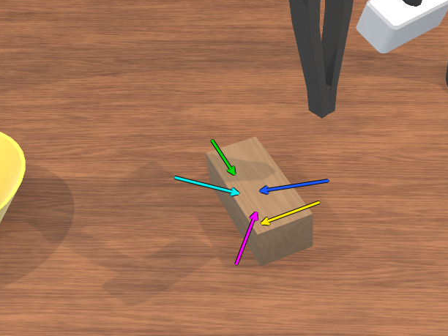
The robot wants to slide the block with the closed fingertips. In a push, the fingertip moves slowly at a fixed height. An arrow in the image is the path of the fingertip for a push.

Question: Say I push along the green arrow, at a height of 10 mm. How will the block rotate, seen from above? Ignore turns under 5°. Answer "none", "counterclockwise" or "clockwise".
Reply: none
